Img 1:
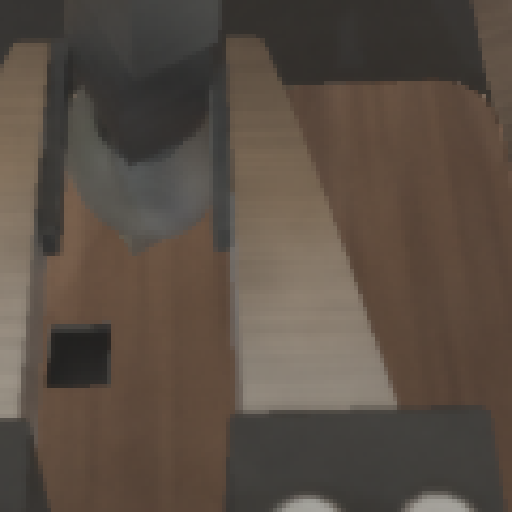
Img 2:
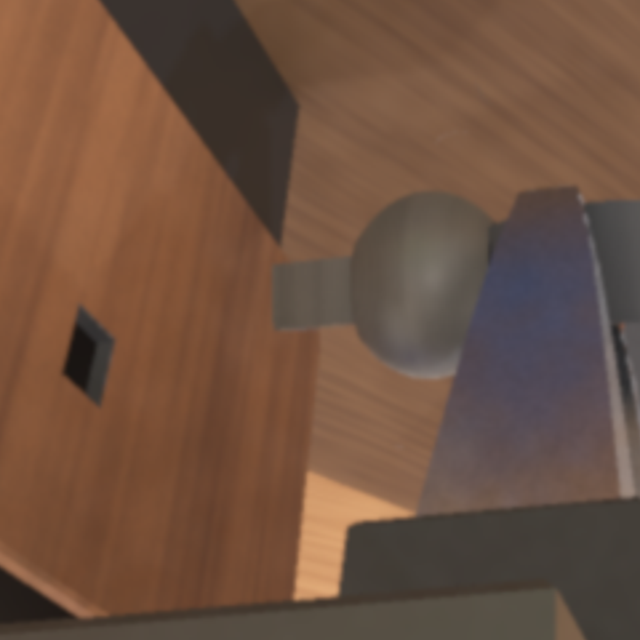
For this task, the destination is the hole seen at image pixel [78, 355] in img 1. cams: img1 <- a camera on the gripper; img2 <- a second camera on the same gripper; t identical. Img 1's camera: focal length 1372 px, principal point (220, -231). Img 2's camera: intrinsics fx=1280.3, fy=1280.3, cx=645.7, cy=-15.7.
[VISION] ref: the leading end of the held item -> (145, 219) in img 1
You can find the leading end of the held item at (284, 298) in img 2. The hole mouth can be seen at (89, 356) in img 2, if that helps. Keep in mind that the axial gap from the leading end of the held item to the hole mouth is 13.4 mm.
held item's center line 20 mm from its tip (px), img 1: (140, 116)
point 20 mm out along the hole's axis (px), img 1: (57, 259)
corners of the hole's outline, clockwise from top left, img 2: (79, 305), (115, 340), (100, 406), (62, 373)
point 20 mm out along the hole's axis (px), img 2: (314, 316)
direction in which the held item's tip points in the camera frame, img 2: [-0.99, 0.12, 0.08]
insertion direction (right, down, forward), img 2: [-0.98, 0.19, 0.07]
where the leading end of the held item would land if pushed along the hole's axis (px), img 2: (146, 322)
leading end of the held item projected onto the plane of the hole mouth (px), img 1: (153, 283)
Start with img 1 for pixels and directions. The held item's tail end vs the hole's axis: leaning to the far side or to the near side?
near side
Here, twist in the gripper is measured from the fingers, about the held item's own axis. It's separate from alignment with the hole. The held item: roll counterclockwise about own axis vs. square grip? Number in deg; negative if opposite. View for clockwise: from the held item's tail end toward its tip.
28
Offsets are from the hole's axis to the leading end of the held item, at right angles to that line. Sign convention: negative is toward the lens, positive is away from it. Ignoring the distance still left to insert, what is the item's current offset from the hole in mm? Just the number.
5.8
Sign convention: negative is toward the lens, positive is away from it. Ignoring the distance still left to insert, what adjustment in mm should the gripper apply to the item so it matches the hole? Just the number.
-5.8
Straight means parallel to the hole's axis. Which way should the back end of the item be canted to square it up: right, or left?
It should be canted left.
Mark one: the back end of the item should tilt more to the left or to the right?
left
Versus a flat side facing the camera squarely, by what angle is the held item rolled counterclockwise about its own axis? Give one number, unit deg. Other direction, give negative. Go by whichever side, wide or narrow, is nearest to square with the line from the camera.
25
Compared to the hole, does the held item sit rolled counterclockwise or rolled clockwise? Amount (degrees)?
28 degrees counterclockwise
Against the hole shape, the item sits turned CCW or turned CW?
CCW
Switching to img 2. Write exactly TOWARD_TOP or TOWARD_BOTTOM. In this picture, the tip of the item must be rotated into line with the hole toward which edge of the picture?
TOWARD_BOTTOM
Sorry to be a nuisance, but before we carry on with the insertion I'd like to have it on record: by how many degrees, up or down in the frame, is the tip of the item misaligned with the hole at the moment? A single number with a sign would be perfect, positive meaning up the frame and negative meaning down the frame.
+4°
